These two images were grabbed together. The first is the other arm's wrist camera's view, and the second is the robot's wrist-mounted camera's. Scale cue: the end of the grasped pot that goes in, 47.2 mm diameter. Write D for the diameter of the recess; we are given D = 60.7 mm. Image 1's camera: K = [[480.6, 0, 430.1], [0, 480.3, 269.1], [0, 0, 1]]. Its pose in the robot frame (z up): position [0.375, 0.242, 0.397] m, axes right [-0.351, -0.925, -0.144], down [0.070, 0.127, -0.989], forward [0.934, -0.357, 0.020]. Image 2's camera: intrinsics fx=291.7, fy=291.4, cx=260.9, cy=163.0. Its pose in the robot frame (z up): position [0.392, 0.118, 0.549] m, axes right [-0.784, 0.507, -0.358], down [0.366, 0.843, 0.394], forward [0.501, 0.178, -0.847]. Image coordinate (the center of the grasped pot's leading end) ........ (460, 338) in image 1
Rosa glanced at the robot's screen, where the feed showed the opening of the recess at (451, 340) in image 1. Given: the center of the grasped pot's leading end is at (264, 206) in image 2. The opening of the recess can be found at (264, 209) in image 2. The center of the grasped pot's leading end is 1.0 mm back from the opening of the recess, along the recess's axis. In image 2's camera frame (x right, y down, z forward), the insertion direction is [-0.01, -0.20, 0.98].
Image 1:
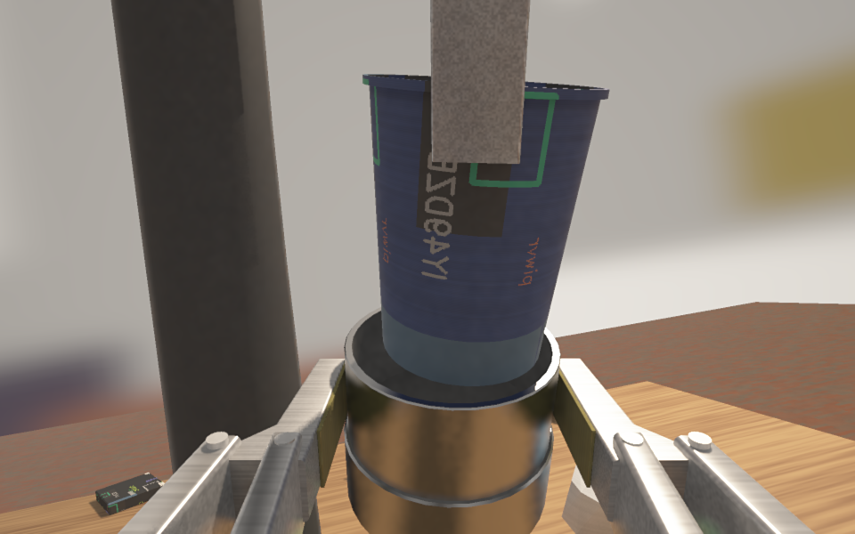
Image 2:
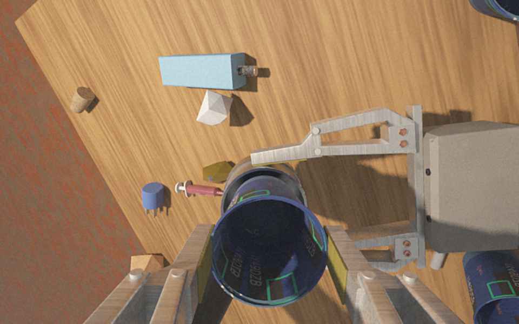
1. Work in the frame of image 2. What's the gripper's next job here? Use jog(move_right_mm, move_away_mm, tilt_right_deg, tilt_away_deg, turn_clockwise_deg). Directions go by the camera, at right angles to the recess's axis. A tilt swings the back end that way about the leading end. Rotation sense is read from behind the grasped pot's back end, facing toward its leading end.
jog(-0.3, 2.7, 0, 2, 0)
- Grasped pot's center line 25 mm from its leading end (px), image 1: (467, 262)
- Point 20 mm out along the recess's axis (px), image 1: (454, 280)
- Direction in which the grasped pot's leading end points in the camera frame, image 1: [-0.05, 0.92, 0.39]
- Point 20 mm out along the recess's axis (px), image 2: (264, 220)
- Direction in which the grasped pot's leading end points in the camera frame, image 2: [-0.02, -0.17, 0.99]
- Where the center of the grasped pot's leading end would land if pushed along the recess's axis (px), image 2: (264, 206)
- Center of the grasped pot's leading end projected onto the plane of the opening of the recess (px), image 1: (460, 341)
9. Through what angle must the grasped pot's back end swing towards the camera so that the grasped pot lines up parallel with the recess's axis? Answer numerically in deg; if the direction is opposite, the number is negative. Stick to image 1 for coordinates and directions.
-0.5
